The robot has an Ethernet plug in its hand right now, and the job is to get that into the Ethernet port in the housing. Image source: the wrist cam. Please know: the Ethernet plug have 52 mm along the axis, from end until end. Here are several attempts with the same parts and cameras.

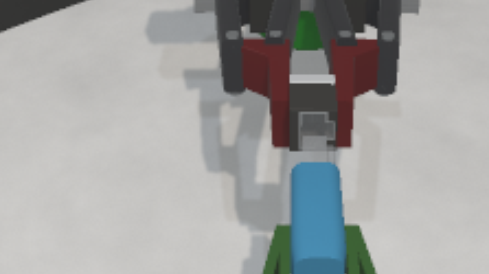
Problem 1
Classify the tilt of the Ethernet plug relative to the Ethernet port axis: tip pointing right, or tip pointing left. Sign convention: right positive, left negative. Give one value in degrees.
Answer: 0
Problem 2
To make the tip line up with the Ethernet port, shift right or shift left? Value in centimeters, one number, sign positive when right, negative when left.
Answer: 0.00
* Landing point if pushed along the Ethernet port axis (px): [313, 131]

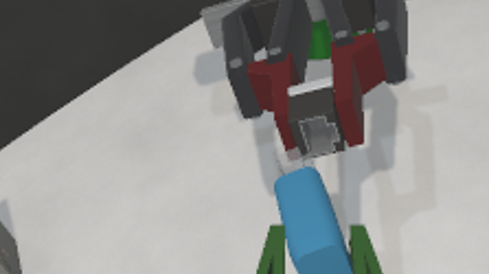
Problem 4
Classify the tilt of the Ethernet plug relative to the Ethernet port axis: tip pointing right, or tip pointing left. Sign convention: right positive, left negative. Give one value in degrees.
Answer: -8
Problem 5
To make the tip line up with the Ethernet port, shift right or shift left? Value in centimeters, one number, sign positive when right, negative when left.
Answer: 0.69
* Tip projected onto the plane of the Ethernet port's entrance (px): [294, 141]

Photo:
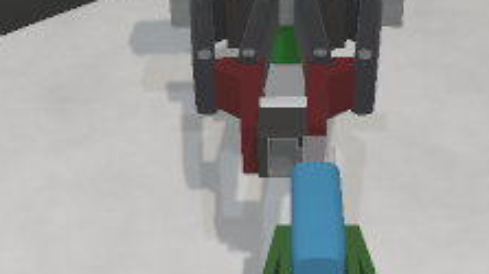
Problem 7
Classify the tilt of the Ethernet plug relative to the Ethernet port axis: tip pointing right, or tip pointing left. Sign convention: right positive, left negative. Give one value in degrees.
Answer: 0
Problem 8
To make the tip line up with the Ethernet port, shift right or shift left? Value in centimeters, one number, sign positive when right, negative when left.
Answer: -0.90
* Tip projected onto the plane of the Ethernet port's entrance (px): [314, 151]

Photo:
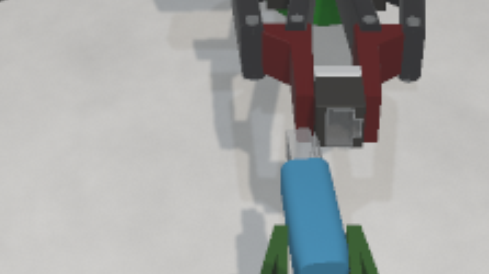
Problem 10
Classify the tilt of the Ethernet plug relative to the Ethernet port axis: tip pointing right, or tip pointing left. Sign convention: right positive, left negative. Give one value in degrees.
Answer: -6
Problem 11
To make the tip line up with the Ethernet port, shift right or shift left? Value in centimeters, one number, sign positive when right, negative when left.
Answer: 1.21
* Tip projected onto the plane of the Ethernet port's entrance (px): [298, 133]
